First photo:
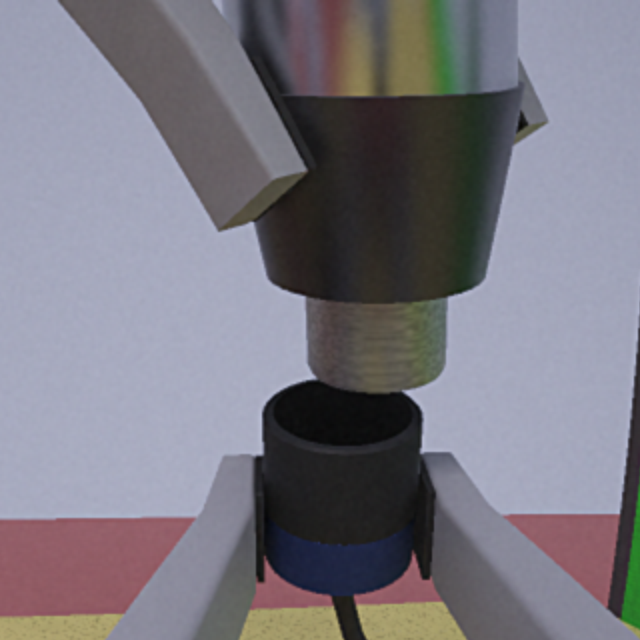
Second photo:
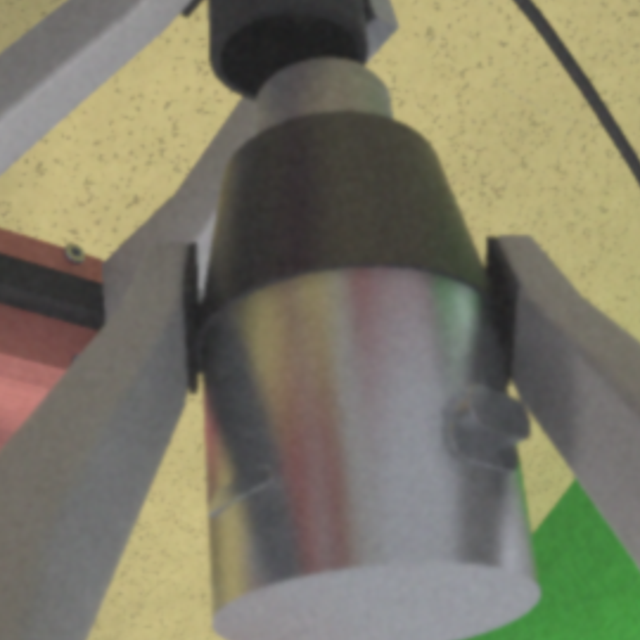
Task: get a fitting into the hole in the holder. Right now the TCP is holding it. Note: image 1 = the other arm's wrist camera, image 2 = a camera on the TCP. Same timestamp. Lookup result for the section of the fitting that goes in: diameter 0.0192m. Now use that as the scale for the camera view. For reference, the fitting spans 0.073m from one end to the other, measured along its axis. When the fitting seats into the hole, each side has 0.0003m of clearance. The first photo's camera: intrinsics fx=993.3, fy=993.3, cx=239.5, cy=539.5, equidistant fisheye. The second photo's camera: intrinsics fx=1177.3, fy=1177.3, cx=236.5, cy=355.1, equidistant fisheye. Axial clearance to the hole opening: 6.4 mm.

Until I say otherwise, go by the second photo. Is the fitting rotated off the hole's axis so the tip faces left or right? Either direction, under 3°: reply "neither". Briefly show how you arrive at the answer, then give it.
Tip at (322, 102)
50 mm back along its center line: (358, 427)
If it were straight, that would be at (349, 439)
The difference has a component of 9.6 px right
At about 8.39 px/mm, that's 9.6 / 8.39 = 1.1 mm
Its rear end leans asin(1.1 / 50) = 1° that way, so its tip points left
=> neither

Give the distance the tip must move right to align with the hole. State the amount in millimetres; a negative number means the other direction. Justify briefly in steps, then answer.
Tip at (322, 102), hole at (289, 58)
Gap along the axis ≈ 6.4 mm
Pushed straight in, it lands at (318, 67)
Its miss has a component of 28.8 px right
Scale that way ≈ 7.04 px/mm
Offset = 28.8 / 7.04 = 4.1 mm
=> -4.1

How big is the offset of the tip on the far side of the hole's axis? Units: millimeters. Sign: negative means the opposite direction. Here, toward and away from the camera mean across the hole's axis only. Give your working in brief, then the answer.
The second photo: tip at (322, 102), hole at (289, 58)
The first photo: tip at (376, 366), hole at (342, 411)
Let g be the gap along the axis, d the offset away from the second photo's camera, and s the offset to the right in the second photo
s ≈ 4.1 mm
In the second photo it looks 6.4 mm out along the axis: 0.78 g + 0.63 d - 0.01 s = 6.4
In the first photo it looks 6.3 mm out along the axis: 0.88 g - 0.32 d + 0.35 s = 6.3
Solving: g = 6.4 mm, d = 2.3 mm
=> 2.3

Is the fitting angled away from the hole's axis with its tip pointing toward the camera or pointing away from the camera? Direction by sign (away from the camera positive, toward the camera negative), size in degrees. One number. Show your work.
Tip at (322, 102)
50 mm back along its center line: (358, 427)
If it were straight, that would be at (349, 439)
The difference has a component of 10.1 px toward the camera
At about 2.93 px/mm, that's 10.1 / 2.93 = 3.4 mm
Its rear end leans asin(3.4 / 50) = 4° that way, so its tip points away from the camera
=> 4

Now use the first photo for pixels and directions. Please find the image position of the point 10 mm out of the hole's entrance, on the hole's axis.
(344, 346)

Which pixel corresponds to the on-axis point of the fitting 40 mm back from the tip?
(372, 75)

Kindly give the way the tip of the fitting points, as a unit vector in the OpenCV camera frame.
[0.06, 0.85, 0.52]

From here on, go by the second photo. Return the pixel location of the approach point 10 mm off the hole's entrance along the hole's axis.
(293, 115)

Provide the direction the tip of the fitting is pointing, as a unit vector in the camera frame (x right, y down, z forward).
[-0.05, -0.88, 0.48]

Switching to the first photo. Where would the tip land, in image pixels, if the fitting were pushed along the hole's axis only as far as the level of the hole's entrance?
(374, 407)
